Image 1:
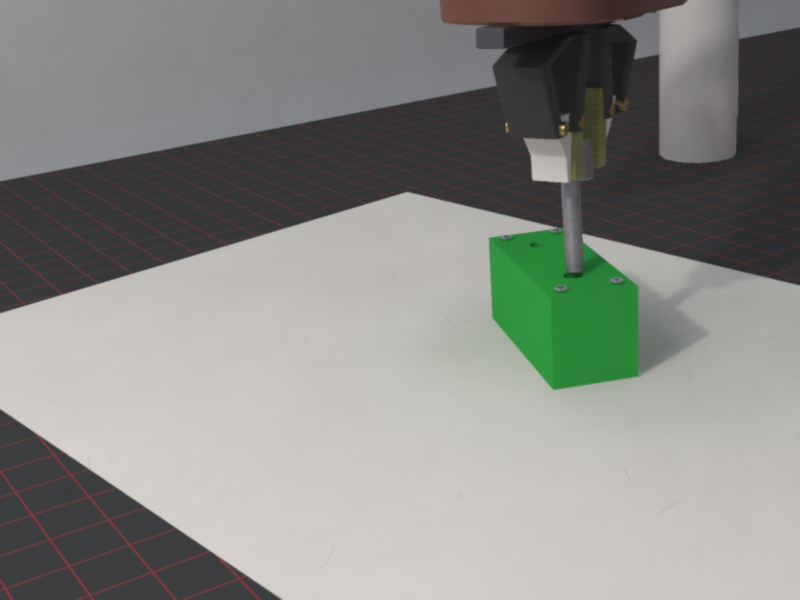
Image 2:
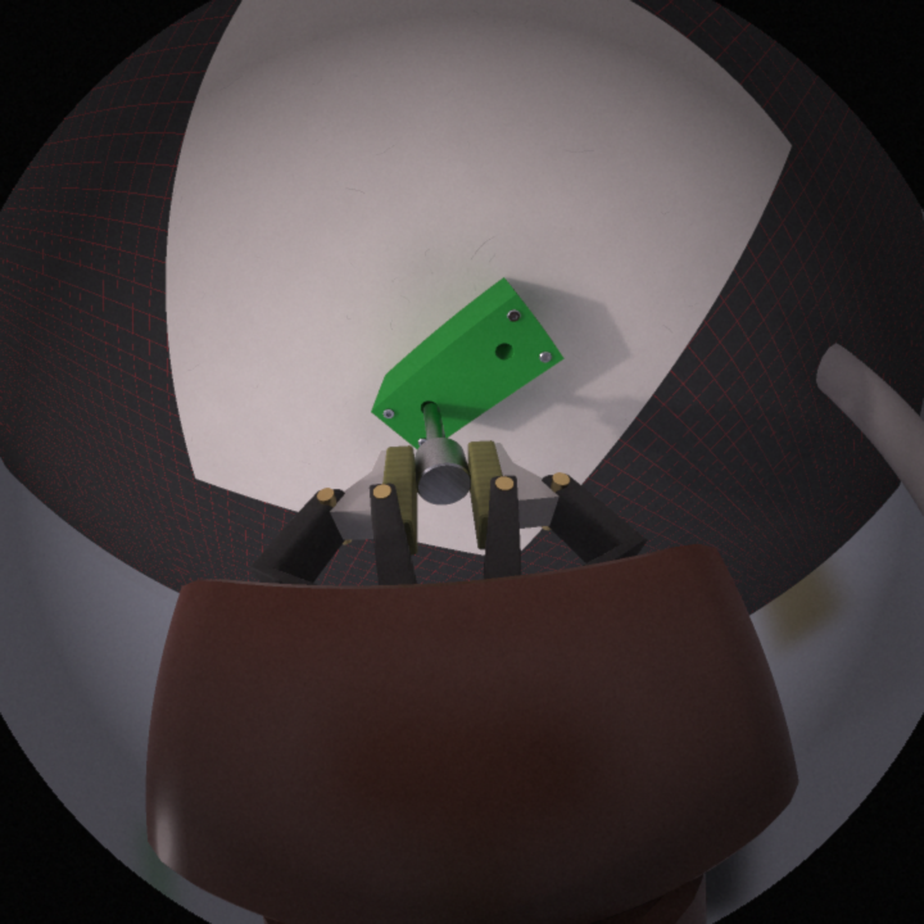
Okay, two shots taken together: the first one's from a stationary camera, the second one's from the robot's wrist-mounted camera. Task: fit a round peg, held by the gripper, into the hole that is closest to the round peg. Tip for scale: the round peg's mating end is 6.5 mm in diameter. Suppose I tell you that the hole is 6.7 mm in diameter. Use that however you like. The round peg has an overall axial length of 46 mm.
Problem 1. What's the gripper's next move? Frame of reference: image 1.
Swing the round peg's tail end 10° toward the viewer, pivoting on its tip. Shift the round peg 1 mm to the left and 1 mm toward the viewer. Then push it straight in.
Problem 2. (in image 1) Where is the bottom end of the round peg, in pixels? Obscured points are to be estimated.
(575, 272)
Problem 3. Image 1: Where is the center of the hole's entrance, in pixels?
(573, 275)
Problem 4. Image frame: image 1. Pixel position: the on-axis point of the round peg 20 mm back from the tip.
(572, 215)
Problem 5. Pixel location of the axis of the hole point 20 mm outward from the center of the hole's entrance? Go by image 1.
(571, 220)
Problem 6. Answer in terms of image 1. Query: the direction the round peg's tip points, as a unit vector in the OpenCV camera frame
[0.08, 0.98, 0.18]
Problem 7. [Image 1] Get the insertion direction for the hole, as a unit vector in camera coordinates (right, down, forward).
[0.07, 0.94, 0.34]
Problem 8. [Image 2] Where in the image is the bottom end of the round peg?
(431, 409)
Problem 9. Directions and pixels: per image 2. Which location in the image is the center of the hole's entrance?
(428, 408)
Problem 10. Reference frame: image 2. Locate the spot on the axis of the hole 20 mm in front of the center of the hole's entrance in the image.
(425, 439)
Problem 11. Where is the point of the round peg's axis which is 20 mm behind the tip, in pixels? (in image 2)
(435, 436)
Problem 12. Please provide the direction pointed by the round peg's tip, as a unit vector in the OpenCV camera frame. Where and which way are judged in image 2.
[-0.16, -0.60, 0.79]
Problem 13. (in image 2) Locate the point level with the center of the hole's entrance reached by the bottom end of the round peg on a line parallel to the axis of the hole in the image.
(431, 408)
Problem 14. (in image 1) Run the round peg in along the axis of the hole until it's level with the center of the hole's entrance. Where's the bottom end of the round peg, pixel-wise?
(575, 274)
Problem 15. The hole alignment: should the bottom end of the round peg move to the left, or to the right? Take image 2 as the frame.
Left
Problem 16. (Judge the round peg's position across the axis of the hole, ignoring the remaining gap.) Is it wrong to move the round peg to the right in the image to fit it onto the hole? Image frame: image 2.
Yes
